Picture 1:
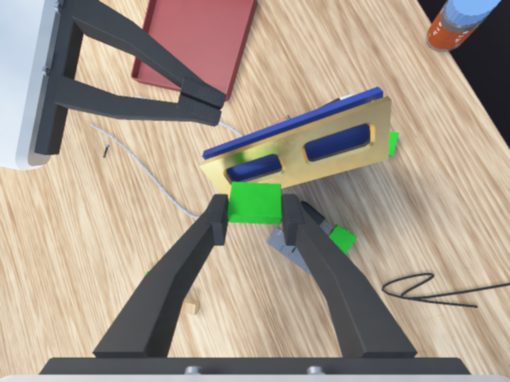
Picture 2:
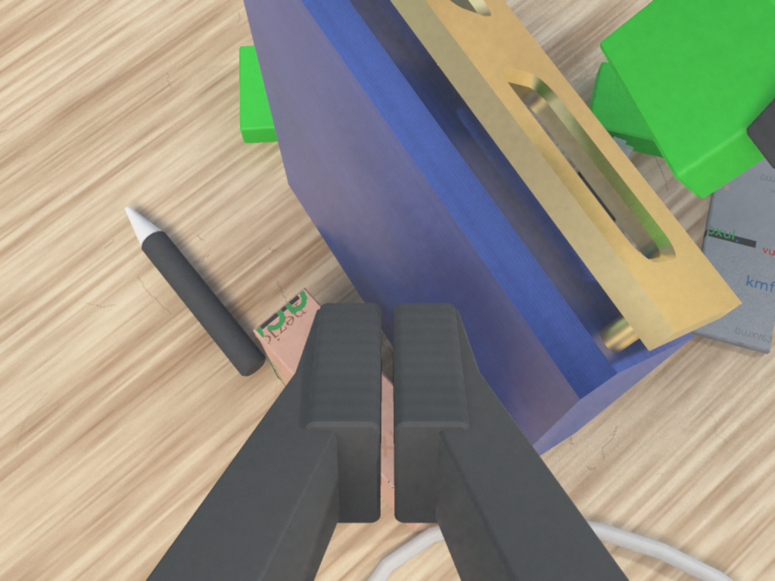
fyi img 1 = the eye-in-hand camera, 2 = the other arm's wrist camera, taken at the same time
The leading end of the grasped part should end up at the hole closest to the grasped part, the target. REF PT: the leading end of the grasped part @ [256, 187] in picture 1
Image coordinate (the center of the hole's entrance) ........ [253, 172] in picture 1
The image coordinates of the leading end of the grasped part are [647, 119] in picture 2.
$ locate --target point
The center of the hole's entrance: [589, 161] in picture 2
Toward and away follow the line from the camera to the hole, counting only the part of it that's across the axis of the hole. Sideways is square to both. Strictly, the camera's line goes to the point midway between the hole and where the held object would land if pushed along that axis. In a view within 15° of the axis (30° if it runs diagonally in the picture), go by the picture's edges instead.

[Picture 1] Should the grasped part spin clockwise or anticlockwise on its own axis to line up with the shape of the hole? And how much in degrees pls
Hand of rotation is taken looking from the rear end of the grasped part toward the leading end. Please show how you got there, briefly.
Across its leading end, its midline runs from [233, 186] to [279, 187]
Matched to the hole, that would run from [235, 191] to [278, 182]
So it's rolled about 23° clockwise
So: 23 degrees anticlockwise

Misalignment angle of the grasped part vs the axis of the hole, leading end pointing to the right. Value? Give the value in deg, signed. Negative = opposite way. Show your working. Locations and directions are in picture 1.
Leading end at [256, 187]
20 mm back along its center line: [255, 209]
If it were straight, that would be at [256, 207]
The difference has a component of 1.2 px to the left
At about 1.44 px/mm, that's 1.2 / 1.44 = 0.8 mm
Its rear end leans asin(0.8 / 20) = 2° that way, so its leading end points to the right
So: 2

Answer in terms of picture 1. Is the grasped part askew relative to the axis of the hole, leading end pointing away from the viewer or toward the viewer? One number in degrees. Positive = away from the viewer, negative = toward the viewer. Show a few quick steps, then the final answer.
If it were straight, the grasped part would be seen about 45° from end-on
It's seen about 51° from end-on
Its rear end leans 51 - 45 = 6° away from the viewer, so its leading end points toward the viewer
So: -6

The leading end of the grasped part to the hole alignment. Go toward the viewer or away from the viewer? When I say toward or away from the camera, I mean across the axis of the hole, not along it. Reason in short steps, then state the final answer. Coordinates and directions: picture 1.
Picture 1: leading end at [256, 187], hole at [253, 172]
Picture 2: leading end at [647, 119], hole at [589, 161]
Let g be the gap along the axis, d the offset away from picture 1's camera, and s the offset to the right in picture 1
s ≈ 2.1 mm
In picture 1 it looks 11.3 mm out along the axis: 0.66 g + 0.75 d - 0.01 s = 11.3
In picture 2 it looks 12.9 mm out along the axis: 0.97 g + 0.2 d + 0.16 s = 12.9
Solving: g = 12.0 mm, d = 4.5 mm
So: toward
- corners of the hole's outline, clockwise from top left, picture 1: [223, 171], [276, 154], [284, 172], [234, 187]
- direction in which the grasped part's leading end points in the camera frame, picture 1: [0.05, -0.79, 0.62]
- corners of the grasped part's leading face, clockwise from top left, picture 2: [599, 46], [623, 70], [698, 198], [674, 177]
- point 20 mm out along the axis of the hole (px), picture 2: [674, 87]
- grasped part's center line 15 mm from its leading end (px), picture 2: [718, 68]
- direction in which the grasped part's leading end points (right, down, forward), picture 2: [-0.72, 0.53, 0.46]
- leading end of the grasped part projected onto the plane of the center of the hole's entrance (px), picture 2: [598, 161]
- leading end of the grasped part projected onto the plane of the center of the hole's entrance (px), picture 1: [256, 176]

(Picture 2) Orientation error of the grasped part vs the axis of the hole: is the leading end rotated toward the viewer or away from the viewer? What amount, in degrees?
3 degrees toward

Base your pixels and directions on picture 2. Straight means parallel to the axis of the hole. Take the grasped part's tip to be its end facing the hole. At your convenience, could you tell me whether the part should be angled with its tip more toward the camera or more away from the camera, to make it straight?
Away

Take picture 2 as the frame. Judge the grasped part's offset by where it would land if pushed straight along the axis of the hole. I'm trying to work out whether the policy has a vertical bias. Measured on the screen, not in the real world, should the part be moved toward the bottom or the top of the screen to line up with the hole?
Top

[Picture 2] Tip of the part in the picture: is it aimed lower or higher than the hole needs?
higher

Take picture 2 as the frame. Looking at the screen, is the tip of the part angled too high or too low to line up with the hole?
Too high
